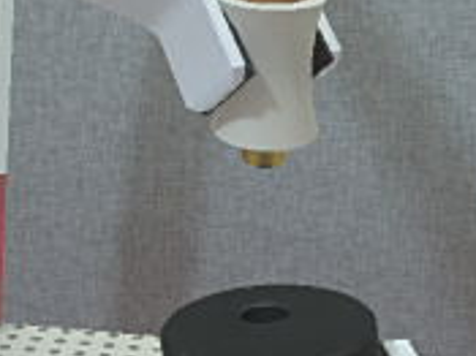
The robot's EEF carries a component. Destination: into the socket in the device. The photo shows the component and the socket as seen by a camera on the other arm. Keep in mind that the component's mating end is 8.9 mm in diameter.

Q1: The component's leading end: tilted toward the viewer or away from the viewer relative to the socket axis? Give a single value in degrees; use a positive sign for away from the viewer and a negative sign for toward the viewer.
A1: 16
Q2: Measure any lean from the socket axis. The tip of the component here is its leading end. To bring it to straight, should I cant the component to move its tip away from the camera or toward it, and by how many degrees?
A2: Tip toward the camera, 16°
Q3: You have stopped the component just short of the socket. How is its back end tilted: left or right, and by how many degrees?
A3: Right, 8°
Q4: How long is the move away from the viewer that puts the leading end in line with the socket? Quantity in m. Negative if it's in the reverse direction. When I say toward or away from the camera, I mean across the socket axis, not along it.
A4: -0.0029
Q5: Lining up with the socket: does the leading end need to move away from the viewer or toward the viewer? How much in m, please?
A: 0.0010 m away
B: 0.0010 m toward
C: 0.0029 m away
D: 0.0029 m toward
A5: D
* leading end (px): (263, 158)
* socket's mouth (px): (264, 312)
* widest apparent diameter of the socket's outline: 49 px
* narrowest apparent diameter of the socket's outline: 18 px
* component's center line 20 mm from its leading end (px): (266, 66)
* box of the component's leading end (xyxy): [242, 149, 283, 168]
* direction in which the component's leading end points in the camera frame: [0.00, 0.96, 0.28]
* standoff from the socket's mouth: 0.0303 m
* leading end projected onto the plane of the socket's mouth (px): (278, 306)
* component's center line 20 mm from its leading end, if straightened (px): (252, 61)
